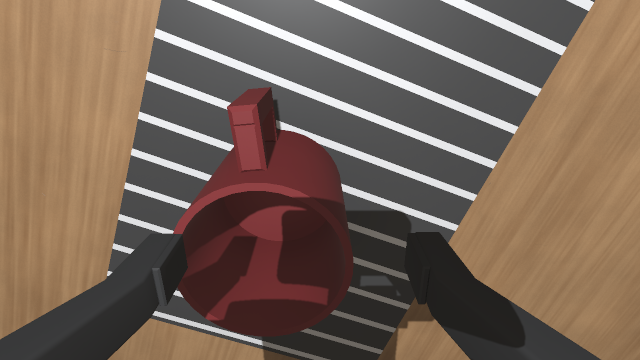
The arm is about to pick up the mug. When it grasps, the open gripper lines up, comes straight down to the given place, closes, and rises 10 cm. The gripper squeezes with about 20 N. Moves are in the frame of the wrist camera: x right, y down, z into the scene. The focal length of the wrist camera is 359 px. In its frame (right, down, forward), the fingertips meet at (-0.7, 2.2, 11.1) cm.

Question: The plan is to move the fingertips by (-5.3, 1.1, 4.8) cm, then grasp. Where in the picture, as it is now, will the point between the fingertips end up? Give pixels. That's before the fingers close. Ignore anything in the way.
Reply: (183, 253)

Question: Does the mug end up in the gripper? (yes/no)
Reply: yes
